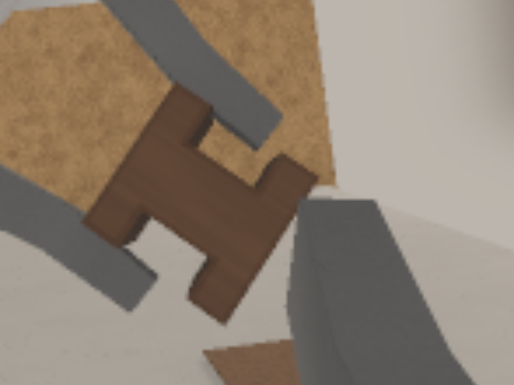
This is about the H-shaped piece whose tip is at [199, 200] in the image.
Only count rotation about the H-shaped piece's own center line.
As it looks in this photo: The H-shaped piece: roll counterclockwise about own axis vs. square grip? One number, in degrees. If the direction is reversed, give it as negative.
5

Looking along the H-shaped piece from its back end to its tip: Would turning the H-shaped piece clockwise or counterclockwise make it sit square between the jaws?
Counterclockwise

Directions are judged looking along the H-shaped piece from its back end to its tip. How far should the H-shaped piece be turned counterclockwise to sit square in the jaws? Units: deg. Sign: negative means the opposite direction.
5

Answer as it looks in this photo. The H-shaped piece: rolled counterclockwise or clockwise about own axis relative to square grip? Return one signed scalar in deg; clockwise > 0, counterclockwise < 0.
-5
